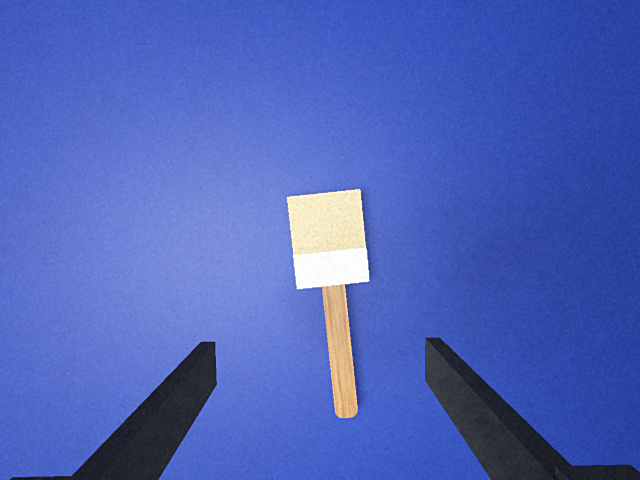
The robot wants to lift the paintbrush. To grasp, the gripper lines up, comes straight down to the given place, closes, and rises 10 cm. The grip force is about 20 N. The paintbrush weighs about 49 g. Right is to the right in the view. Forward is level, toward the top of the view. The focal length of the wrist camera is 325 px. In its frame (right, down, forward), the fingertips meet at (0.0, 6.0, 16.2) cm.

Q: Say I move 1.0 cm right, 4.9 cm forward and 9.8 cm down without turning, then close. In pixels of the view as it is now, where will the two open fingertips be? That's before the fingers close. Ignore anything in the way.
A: (267, 247) and (398, 245)

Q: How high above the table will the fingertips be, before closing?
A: 0.6 cm

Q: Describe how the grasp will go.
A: It's held firmly, and lifts cleanly.
